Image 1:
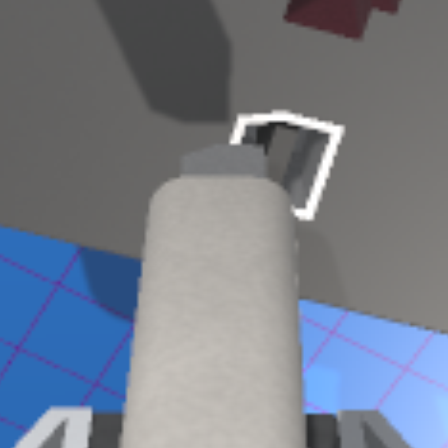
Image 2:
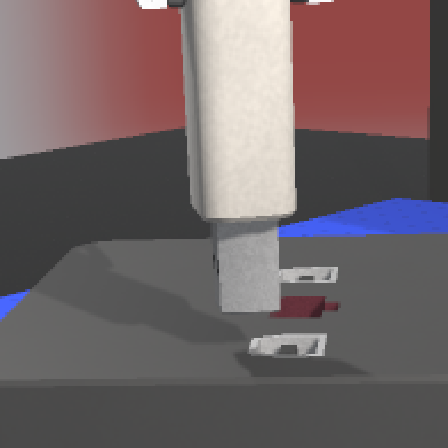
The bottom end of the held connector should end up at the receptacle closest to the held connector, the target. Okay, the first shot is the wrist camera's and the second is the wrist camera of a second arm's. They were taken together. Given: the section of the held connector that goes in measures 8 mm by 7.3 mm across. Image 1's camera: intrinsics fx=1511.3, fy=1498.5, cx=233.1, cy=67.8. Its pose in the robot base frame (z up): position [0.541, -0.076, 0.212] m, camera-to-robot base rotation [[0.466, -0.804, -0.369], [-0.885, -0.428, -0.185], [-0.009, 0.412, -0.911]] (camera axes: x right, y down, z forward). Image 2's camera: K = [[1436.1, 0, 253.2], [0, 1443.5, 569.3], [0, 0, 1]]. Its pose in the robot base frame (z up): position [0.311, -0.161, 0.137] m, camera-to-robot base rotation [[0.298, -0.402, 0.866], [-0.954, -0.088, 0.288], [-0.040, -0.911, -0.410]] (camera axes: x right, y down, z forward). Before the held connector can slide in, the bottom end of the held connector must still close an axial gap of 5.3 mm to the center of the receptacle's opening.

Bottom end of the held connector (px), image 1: (223, 182)
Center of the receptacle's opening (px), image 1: (277, 161)
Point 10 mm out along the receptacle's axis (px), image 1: (279, 215)
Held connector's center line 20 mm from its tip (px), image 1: (219, 305)
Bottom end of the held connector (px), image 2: (246, 306)
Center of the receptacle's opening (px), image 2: (287, 345)
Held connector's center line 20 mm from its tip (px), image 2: (239, 144)
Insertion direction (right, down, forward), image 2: [0.04, 0.91, 0.41]
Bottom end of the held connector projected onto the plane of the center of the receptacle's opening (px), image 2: (248, 347)
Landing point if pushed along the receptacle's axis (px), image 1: (224, 155)

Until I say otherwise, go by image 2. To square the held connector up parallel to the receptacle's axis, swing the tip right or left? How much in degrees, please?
0 degrees

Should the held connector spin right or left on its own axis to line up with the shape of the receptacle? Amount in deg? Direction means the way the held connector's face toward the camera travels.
15 degrees left
